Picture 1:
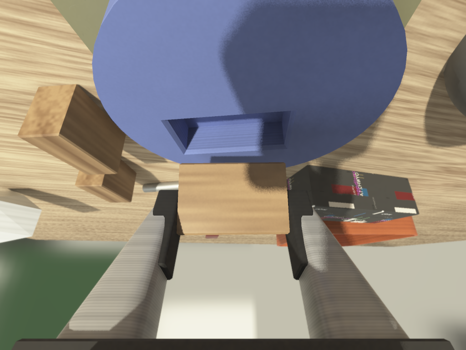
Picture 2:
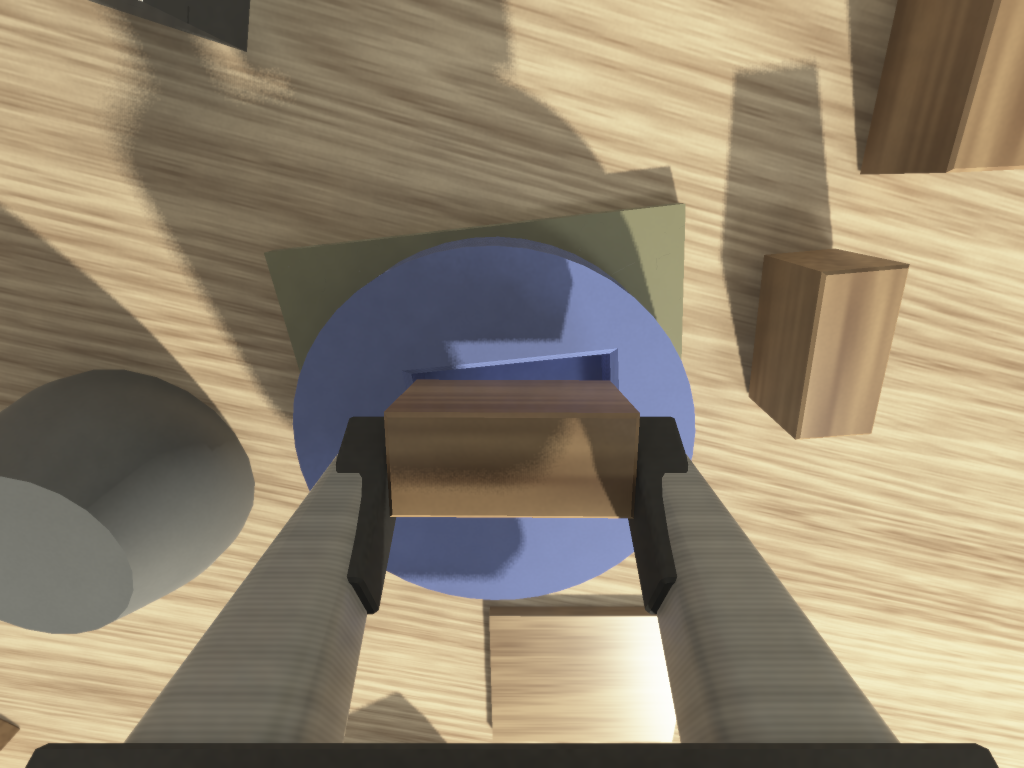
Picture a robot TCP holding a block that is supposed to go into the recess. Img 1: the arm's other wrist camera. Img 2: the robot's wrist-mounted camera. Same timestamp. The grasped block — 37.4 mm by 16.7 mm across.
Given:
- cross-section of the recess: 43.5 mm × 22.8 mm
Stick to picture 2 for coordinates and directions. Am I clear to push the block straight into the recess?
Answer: No. Swing the block's rear end 11° further from the camera, pivoting on its leading end. Twist it 6° anticlockwise, as seen from its rear end. Move the block 4.2 mm further from the camera. Then guide it straight in.
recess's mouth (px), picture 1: (231, 136)
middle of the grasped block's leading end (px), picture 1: (232, 167)
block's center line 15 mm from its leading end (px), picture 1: (232, 206)
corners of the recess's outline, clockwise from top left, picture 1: (166, 122), (291, 113), (284, 147), (186, 152)
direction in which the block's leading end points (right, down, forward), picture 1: [-0.01, -0.98, 0.21]
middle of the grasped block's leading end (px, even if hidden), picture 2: (512, 420)
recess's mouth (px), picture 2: (515, 413)
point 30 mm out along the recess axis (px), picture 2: (515, 493)
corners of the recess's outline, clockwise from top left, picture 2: (409, 376), (611, 355), (614, 448), (428, 465)
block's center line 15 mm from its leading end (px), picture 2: (512, 445)
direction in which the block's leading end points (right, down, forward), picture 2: [0.01, -0.21, 0.98]
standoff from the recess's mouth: 11.7 mm
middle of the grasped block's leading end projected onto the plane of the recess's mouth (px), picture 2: (513, 396)
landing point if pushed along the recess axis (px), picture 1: (232, 141)
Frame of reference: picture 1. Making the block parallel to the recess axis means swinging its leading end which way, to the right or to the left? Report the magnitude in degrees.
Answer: 1° right
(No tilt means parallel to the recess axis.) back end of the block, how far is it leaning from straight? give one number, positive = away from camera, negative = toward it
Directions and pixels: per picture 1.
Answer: +11°
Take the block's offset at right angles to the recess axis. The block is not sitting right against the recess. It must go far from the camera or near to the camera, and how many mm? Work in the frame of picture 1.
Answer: Near to the camera, by 4.2 mm.
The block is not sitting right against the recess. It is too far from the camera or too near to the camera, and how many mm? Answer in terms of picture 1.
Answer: Too far from the camera, by 4.2 mm.
